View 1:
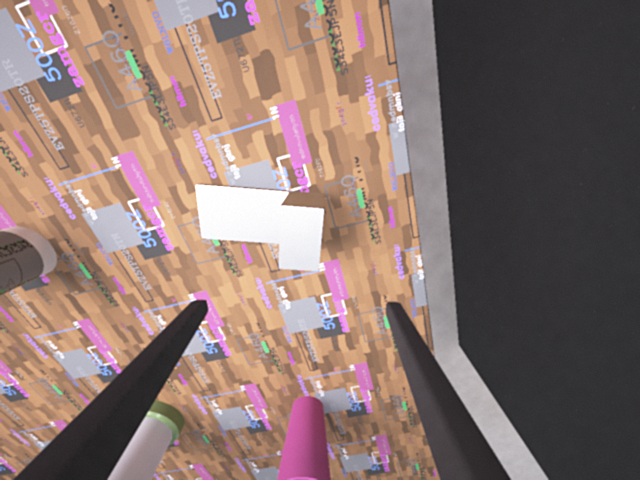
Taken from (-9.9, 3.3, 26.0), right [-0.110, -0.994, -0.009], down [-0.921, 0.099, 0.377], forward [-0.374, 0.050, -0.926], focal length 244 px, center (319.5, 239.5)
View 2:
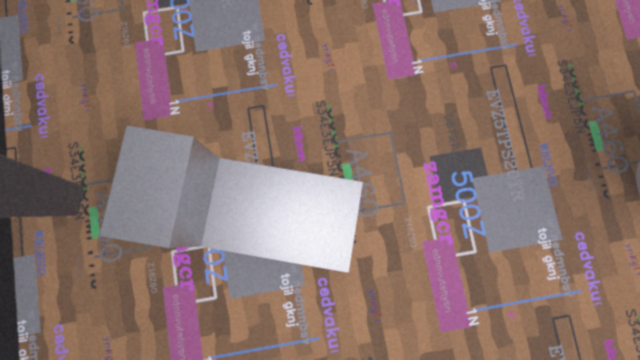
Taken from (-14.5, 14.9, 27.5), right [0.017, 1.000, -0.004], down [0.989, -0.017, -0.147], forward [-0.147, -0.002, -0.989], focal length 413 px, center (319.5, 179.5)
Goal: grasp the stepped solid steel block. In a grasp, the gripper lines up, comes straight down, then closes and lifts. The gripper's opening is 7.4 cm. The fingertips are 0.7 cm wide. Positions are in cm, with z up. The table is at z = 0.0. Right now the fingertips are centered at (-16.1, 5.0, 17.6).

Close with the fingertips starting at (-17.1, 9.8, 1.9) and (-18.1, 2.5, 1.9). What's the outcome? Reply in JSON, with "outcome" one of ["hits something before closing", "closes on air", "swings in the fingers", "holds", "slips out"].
{"outcome": "holds"}
